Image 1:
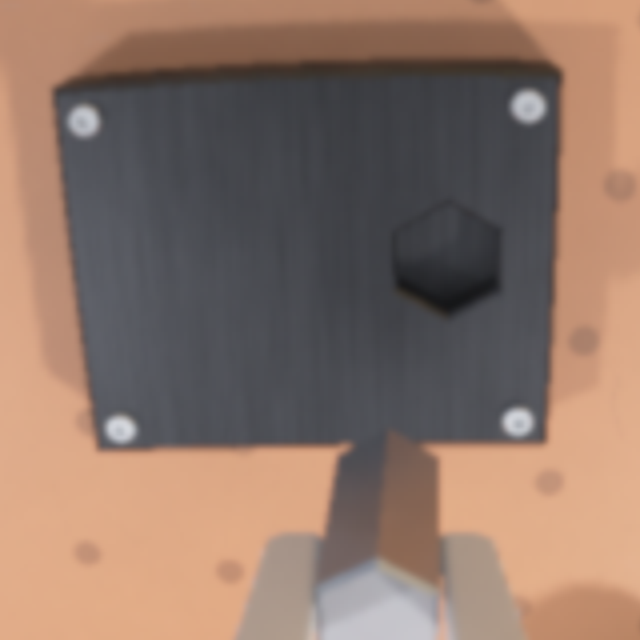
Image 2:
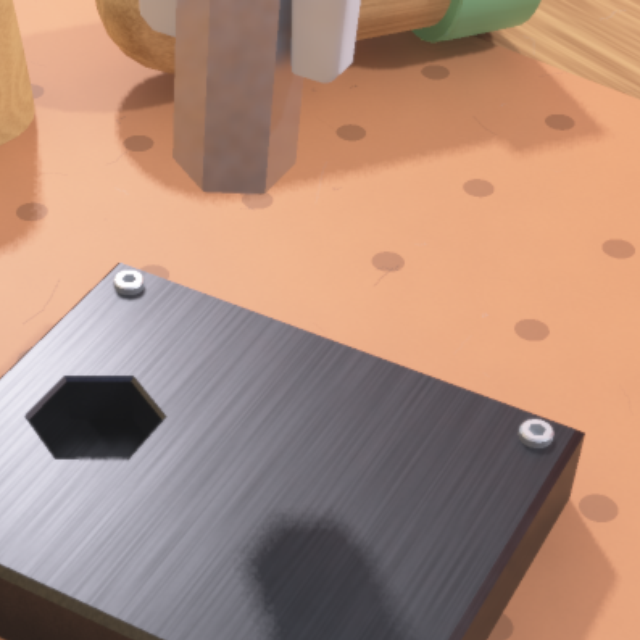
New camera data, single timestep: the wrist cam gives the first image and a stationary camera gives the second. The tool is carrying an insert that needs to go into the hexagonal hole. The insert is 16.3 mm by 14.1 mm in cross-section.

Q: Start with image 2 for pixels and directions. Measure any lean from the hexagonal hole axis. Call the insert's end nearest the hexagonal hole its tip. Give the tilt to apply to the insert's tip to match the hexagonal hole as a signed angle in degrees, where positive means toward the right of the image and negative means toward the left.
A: +2°
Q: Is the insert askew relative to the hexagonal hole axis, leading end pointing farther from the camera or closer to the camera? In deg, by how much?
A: 1° farther
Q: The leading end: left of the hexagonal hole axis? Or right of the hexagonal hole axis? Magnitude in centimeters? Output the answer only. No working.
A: 1.99 cm right
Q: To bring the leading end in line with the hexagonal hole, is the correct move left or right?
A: Left
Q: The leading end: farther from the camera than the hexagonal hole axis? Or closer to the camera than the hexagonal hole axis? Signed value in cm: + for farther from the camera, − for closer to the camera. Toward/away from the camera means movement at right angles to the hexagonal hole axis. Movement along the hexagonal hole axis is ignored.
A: 1.25
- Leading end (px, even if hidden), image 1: (388, 479)
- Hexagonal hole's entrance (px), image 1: (448, 261)
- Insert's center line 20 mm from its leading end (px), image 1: (382, 555)
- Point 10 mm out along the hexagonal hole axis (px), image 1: (452, 281)
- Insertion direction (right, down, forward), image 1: [0.02, -0.53, 0.85]
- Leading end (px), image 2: (234, 165)
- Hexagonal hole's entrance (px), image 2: (95, 416)
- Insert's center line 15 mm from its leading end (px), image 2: (239, 64)
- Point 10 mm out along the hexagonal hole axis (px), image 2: (91, 362)
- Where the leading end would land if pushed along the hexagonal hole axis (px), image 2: (231, 355)
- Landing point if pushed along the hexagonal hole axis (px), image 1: (386, 385)
